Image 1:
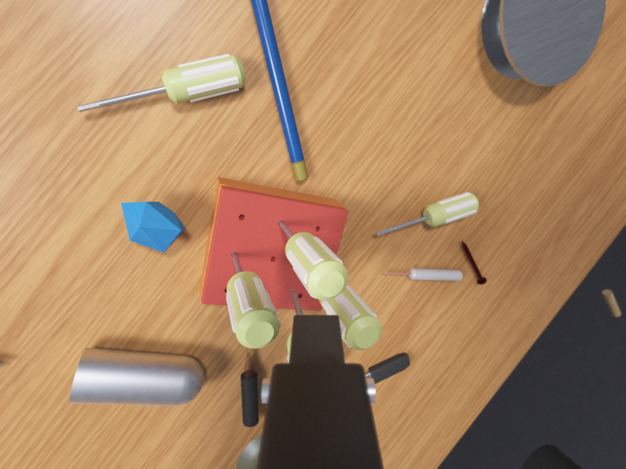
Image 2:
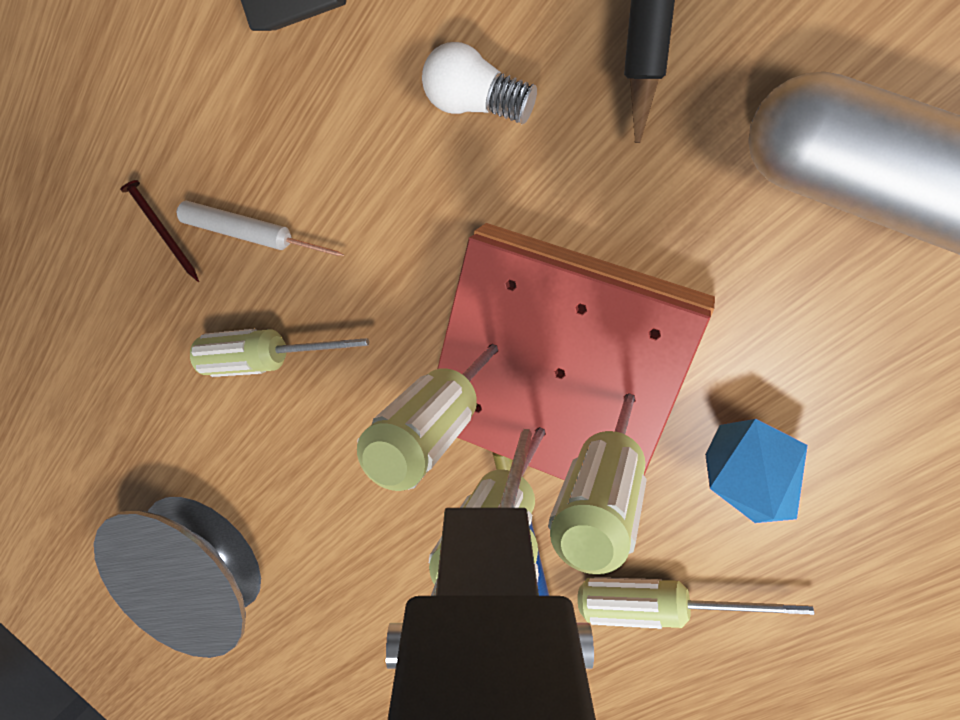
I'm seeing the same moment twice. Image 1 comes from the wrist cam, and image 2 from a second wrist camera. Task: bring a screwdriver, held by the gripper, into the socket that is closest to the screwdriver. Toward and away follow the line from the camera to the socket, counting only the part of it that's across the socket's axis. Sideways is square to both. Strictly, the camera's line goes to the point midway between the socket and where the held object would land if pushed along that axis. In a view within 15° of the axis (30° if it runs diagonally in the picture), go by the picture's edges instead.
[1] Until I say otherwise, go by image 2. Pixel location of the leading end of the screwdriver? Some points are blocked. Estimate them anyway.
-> (526, 433)
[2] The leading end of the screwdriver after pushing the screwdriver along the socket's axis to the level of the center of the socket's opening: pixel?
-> (560, 375)
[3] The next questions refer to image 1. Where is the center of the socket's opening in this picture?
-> (273, 259)
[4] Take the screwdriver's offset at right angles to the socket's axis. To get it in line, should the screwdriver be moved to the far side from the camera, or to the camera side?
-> To the far side from the camera, 1 mm.
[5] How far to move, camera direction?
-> 1 mm away from the camera.
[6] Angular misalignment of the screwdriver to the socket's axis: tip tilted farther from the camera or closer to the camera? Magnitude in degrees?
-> 6 degrees farther
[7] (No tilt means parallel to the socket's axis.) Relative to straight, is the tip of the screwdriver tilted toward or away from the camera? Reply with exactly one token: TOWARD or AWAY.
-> AWAY
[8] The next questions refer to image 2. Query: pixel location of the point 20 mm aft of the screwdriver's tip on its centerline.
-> (515, 474)
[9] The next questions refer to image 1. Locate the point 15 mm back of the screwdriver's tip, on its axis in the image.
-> (296, 304)
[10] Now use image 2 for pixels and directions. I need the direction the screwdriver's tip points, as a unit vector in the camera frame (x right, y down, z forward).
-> [0.20, -0.39, 0.90]
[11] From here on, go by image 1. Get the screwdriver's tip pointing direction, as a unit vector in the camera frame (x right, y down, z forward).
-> [-0.20, -0.27, 0.94]
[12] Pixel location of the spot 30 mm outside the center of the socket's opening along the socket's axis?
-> (285, 280)
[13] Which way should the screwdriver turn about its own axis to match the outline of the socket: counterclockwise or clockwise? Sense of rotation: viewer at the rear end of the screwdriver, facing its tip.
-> clockwise
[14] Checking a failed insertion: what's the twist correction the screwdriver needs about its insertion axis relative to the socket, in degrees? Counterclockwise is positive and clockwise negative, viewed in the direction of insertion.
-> -15°
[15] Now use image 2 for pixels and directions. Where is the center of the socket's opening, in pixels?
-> (559, 373)
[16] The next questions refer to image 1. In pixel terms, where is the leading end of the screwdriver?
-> (292, 291)
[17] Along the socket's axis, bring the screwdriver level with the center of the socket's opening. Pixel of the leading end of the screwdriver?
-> (273, 258)
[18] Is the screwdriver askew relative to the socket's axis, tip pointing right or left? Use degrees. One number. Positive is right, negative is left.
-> +5
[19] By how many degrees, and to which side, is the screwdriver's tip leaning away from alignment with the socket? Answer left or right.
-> 5 degrees, right
